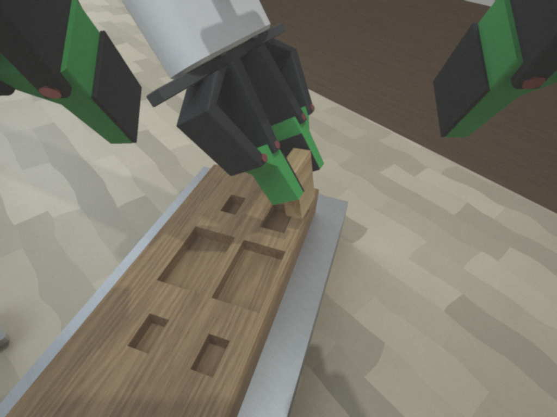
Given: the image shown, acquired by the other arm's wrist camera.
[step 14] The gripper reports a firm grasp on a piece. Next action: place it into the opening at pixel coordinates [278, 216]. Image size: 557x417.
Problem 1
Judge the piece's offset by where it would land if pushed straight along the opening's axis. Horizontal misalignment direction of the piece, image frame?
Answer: right

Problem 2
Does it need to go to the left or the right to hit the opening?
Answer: left

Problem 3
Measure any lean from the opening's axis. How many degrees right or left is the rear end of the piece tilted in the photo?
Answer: 10.5° left.

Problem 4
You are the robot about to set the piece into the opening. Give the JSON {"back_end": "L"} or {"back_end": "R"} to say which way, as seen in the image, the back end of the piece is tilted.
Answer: {"back_end": "L"}

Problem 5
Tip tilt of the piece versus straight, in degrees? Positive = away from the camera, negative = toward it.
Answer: +3.1°

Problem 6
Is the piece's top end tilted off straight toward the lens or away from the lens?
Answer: Toward the lens, 3.1 degrees.

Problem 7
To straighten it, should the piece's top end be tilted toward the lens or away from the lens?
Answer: Away from the lens, 3.1 degrees.

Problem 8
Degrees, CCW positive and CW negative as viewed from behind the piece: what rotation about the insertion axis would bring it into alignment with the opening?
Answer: 7.8°

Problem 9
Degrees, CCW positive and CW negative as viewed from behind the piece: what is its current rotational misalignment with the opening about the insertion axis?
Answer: -7.8°

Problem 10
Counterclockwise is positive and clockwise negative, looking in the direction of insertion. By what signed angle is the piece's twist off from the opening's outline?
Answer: -7.8°
